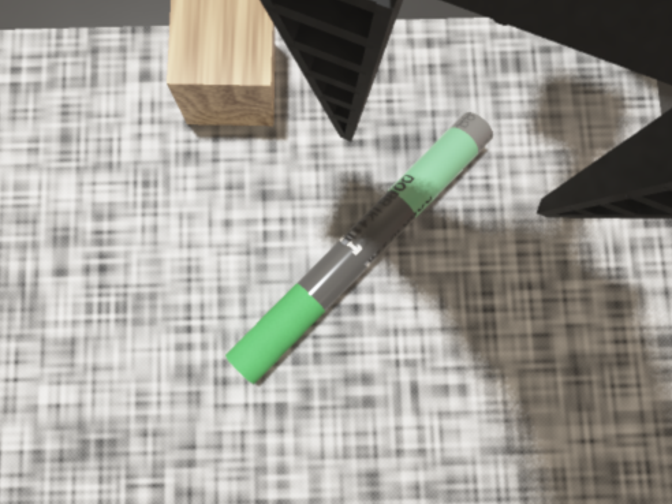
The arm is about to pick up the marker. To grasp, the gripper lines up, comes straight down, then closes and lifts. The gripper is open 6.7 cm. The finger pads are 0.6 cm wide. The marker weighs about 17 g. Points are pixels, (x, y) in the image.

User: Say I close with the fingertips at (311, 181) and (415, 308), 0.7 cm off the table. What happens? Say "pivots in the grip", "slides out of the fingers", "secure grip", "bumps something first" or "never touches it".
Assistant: secure grip
